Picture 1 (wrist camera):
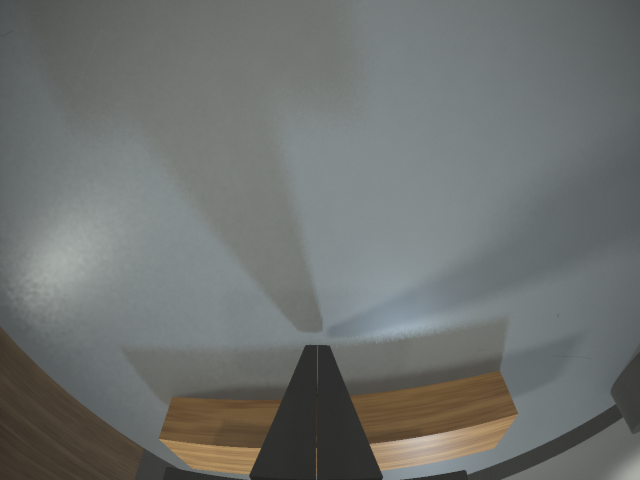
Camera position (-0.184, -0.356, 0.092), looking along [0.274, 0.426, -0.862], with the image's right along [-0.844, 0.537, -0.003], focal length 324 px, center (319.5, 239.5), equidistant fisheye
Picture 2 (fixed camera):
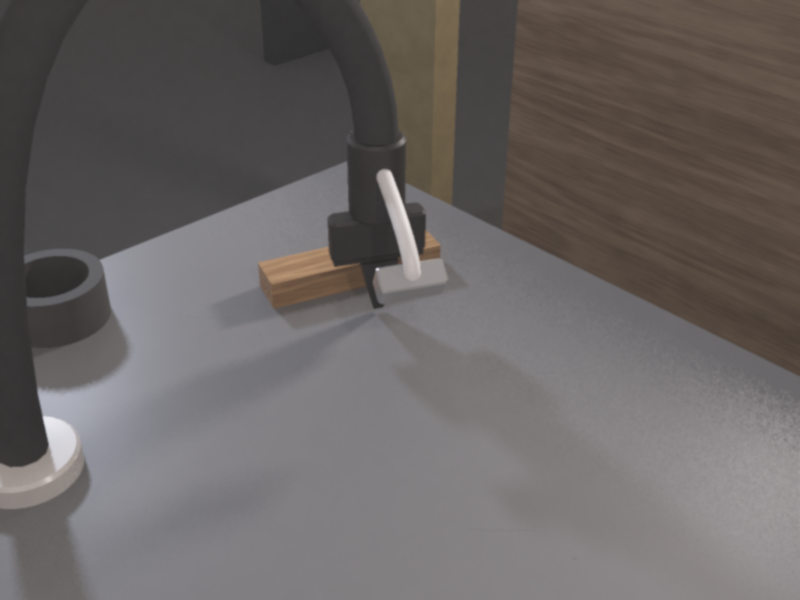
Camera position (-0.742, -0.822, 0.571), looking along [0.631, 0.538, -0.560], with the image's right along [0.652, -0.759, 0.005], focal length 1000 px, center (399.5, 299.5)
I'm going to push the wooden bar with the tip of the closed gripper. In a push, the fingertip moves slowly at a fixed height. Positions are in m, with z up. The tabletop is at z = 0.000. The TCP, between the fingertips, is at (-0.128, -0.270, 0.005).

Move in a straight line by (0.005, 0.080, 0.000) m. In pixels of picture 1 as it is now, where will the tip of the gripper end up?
(385, 422)

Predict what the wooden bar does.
It slides, and turns clockwise by about 20° (seen from above).

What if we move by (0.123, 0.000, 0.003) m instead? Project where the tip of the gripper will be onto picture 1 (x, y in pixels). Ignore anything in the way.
(146, 408)
